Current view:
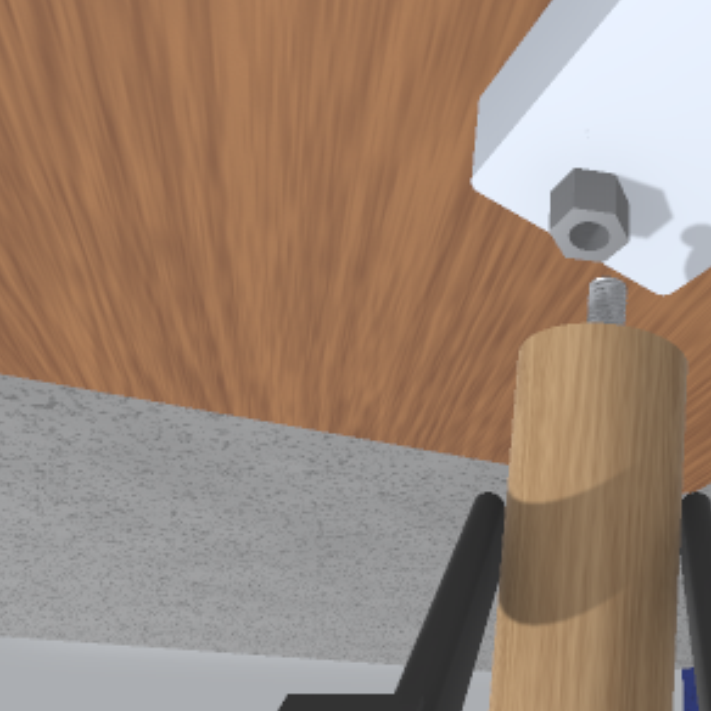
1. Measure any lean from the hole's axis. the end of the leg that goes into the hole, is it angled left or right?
right
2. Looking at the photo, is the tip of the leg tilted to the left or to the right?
To the right.
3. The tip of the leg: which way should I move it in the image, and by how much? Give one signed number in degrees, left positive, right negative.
3°
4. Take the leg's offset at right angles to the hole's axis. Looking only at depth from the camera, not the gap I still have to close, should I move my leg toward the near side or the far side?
Toward the near side.
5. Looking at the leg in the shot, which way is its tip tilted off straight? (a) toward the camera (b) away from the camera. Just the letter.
a
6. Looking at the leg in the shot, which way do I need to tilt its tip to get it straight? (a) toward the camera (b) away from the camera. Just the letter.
b
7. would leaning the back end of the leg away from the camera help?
no
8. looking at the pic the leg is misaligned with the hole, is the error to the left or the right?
to the right
